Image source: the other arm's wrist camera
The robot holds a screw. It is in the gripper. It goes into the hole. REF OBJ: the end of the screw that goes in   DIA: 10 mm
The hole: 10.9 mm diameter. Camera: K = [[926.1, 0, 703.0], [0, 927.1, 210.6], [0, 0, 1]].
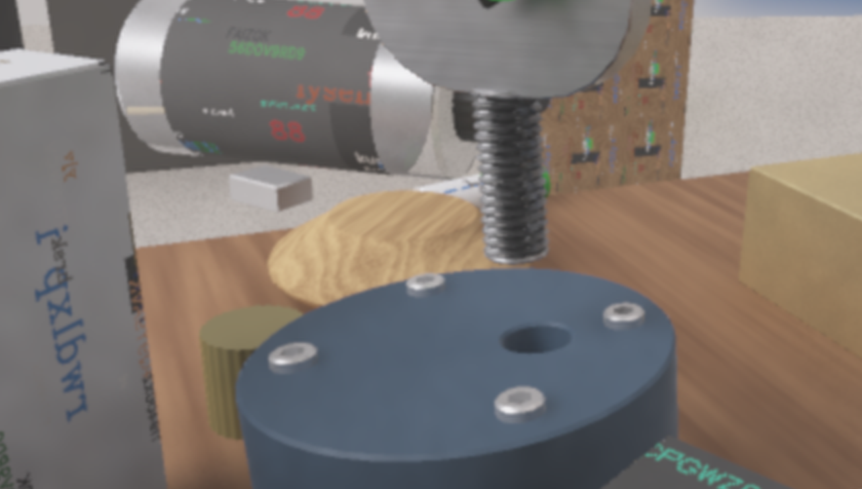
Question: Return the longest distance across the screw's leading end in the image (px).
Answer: 64 px
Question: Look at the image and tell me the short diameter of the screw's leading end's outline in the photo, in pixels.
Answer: 23 px
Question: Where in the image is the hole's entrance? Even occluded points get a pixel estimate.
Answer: (537,337)
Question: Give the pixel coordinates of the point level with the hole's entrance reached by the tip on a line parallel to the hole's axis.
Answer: (523,338)
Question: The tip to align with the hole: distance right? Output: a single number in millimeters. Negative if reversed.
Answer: 2.1
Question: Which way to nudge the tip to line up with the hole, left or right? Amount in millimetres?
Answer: right, 2.1 mm
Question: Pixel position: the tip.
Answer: (517,253)
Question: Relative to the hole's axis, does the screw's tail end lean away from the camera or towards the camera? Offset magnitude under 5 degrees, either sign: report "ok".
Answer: ok
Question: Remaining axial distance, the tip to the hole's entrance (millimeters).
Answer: 14.2 mm
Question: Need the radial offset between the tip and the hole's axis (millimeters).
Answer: 2.1 mm
